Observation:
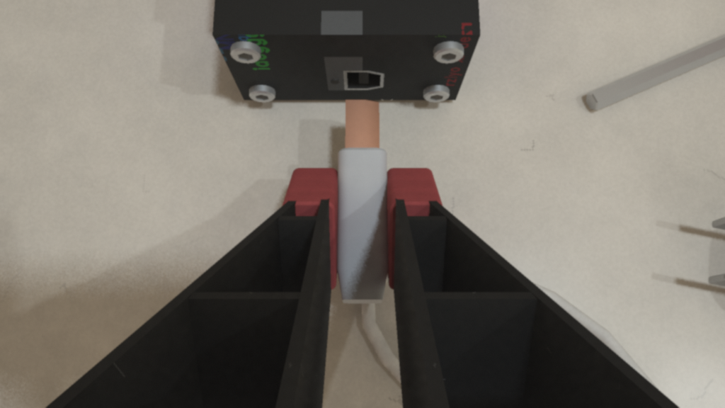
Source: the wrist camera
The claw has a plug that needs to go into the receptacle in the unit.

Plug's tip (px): (362, 106)
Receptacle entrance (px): (363, 80)
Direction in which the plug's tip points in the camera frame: [0.00, -0.97, 0.24]
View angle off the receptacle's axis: 64°
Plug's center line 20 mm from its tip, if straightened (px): (362, 193)
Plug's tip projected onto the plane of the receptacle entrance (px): (362, 76)
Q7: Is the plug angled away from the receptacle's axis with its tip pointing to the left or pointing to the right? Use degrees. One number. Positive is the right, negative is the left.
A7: 0
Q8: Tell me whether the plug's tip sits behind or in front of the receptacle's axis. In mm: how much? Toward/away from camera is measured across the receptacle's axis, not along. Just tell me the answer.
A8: 2.2 mm in front
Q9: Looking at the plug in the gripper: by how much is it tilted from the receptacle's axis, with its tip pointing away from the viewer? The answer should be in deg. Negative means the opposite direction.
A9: 0
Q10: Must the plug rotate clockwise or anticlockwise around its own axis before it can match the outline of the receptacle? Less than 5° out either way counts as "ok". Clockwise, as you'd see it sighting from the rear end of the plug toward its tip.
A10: ok
